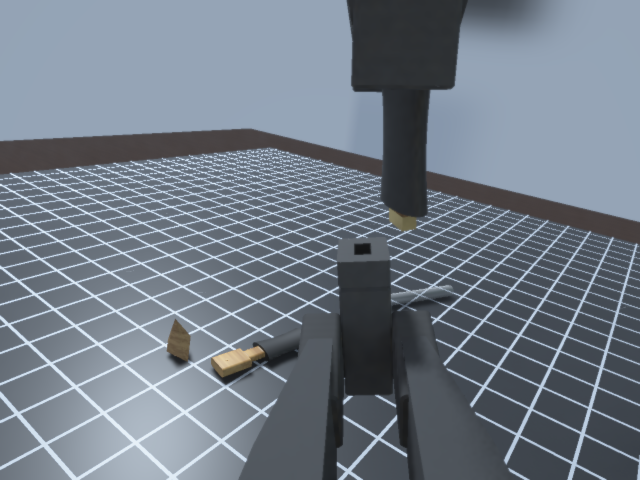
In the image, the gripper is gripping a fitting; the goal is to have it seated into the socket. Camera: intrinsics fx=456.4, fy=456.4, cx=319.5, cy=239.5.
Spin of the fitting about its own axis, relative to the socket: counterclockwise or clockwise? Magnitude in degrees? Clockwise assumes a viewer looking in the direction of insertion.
Counterclockwise, 21°

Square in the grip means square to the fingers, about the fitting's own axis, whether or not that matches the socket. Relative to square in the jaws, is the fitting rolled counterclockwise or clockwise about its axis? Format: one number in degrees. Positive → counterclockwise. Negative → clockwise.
21

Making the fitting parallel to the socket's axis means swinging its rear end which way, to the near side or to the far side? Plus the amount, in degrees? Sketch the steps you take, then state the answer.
If it were straight, the fitting would be seen about 72° from end-on
It's seen about 67° from end-on
Its rear end leans 72 - 67 = 5° to the near side, so its tip points to the far side
Answer: Far side, 5°

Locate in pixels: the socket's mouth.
(362, 248)

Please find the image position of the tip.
(402, 225)

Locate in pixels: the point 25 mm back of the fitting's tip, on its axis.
(404, 109)

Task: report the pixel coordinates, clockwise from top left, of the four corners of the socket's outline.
(354, 243), (370, 243), (371, 254), (354, 254)

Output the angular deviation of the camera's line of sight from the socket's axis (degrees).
69°

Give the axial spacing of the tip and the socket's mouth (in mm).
5.4 mm

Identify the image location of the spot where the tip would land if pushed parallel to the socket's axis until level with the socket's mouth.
(402, 247)

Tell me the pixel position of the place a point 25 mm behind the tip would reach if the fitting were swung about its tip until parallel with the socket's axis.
(400, 108)
